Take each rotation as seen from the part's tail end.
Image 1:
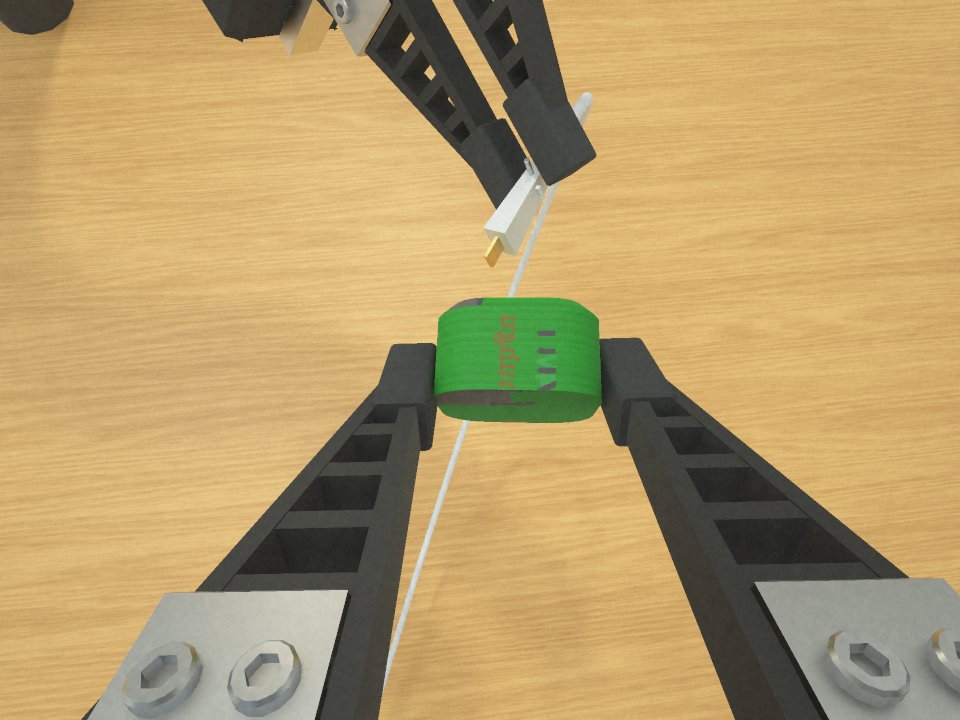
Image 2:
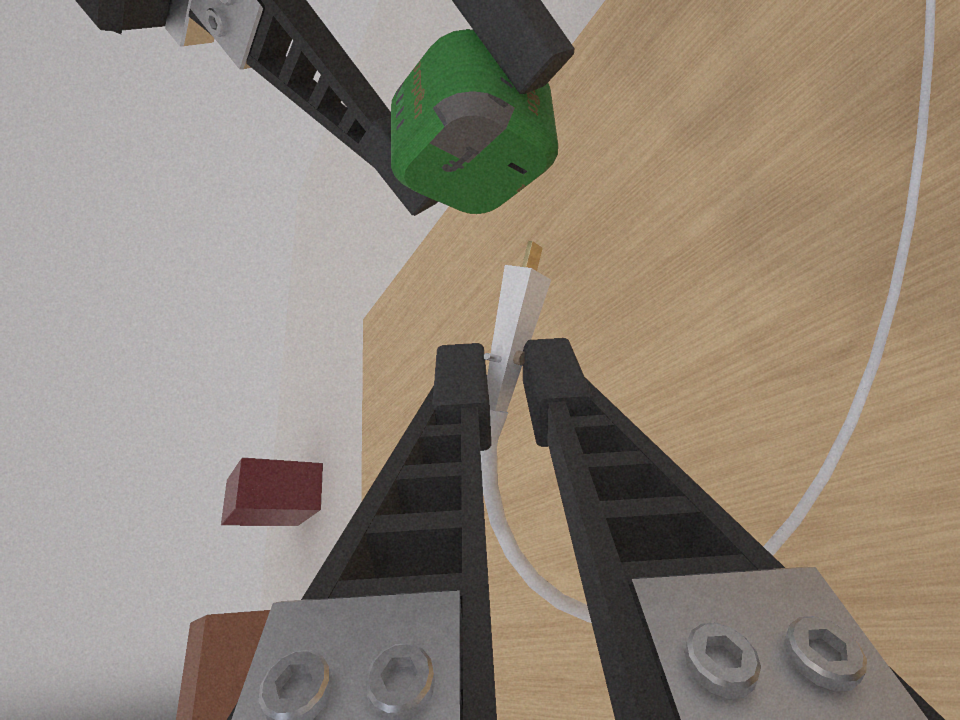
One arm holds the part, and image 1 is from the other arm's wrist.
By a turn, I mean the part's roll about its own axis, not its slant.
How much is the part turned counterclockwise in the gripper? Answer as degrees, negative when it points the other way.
35
